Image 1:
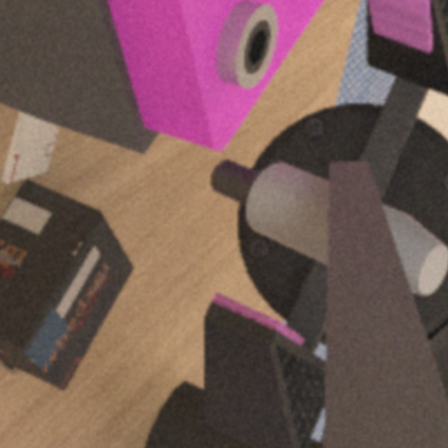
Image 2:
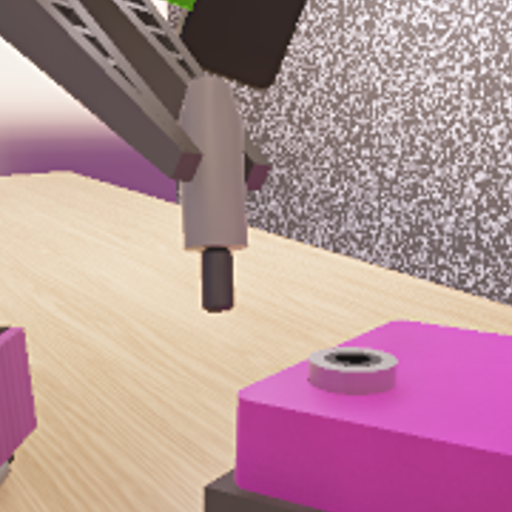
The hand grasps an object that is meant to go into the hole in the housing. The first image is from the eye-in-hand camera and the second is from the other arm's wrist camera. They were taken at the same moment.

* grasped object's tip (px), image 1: (219, 174)
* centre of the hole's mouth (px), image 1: (257, 47)
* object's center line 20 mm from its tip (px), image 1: (317, 217)
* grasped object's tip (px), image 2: (218, 311)
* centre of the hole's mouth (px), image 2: (353, 358)
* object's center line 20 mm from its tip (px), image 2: (213, 197)
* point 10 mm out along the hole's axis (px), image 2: (356, 299)
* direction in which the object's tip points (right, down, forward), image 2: [0.07, 0.99, -0.11]
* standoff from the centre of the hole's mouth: 5.4 mm
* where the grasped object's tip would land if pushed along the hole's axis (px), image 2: (218, 342)
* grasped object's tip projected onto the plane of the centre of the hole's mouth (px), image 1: (190, 164)
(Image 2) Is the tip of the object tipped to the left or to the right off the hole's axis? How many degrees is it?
5.0° right
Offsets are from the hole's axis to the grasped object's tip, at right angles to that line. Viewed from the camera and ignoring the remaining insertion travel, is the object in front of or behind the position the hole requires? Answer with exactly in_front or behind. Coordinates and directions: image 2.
behind
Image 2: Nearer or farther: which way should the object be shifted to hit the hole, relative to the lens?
Nearer
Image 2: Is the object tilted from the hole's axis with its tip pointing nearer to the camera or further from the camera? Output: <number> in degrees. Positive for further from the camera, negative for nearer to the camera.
-14.7
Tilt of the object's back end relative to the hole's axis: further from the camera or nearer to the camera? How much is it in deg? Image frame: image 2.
14.7° further
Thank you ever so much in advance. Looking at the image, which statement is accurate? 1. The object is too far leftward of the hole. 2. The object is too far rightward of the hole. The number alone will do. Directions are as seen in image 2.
1
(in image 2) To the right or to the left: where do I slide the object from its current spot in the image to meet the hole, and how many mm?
To the right, 22.8 mm
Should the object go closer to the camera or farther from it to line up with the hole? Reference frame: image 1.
Farther
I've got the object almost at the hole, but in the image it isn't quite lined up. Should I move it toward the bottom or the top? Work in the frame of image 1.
top
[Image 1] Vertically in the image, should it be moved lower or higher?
Higher
